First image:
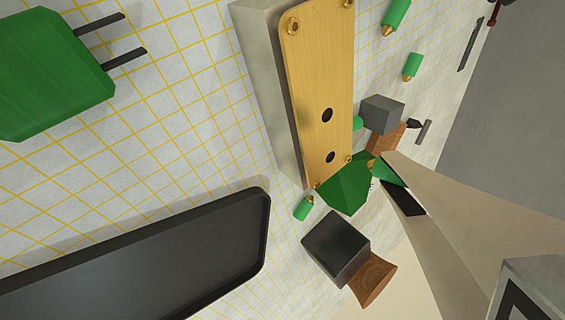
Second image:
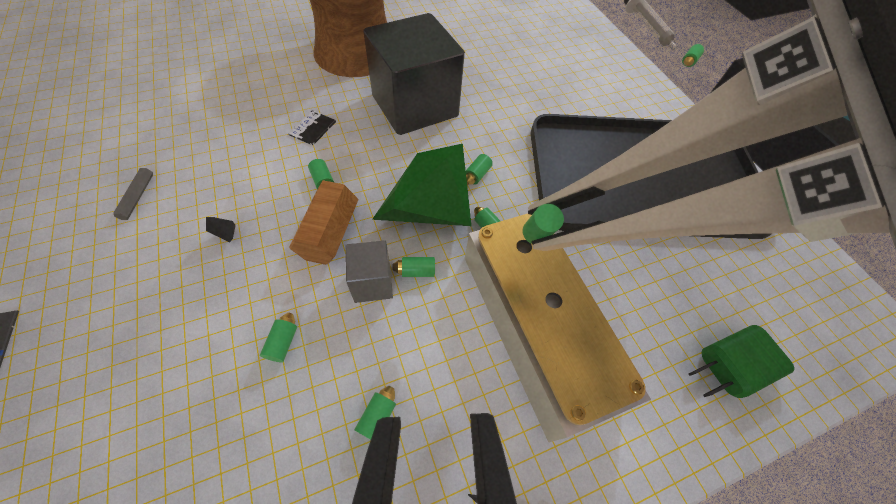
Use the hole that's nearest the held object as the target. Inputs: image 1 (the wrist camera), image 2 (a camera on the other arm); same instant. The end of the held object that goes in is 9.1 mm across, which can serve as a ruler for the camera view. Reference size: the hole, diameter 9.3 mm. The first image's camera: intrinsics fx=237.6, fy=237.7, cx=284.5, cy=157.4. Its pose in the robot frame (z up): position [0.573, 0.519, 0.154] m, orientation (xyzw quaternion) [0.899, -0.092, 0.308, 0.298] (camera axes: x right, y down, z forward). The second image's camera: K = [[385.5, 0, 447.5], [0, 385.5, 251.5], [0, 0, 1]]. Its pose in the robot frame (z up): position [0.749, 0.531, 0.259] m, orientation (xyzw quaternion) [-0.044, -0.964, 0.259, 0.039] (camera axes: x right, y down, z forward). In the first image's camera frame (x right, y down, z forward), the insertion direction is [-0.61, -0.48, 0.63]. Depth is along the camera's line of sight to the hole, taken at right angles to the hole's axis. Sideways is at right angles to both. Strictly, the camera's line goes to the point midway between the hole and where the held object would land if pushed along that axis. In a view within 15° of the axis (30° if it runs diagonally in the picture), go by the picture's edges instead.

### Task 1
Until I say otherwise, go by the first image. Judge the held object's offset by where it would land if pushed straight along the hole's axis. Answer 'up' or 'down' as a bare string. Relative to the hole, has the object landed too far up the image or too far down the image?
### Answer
up

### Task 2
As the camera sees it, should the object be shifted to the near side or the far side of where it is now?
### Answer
the far side

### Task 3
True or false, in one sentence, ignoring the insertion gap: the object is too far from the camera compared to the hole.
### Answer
False, it is not too far from the camera.

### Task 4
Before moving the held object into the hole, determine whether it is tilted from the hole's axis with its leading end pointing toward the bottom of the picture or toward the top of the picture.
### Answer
down

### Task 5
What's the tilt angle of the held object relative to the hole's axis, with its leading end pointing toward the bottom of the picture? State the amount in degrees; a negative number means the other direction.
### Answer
12

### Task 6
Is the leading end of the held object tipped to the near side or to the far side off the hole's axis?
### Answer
far side

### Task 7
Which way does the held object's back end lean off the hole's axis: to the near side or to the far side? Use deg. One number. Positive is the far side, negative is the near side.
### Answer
-10

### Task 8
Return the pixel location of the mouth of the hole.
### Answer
(330, 157)

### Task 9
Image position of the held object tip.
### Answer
(368, 163)

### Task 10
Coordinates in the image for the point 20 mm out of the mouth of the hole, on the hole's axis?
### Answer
(352, 172)

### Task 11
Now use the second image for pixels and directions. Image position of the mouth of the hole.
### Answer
(524, 246)

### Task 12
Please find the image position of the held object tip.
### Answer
(532, 235)

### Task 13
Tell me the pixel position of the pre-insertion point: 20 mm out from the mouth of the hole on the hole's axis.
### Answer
(532, 227)

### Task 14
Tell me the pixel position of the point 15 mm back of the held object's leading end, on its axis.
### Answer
(540, 226)

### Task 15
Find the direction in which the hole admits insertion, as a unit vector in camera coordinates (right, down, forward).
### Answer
[-0.05, 0.50, 0.86]

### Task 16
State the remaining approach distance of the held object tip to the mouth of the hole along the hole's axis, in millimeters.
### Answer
27.0 mm

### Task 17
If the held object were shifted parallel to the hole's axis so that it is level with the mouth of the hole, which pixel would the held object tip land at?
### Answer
(520, 260)

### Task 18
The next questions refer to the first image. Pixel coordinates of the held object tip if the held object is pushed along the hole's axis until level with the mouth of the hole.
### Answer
(336, 144)
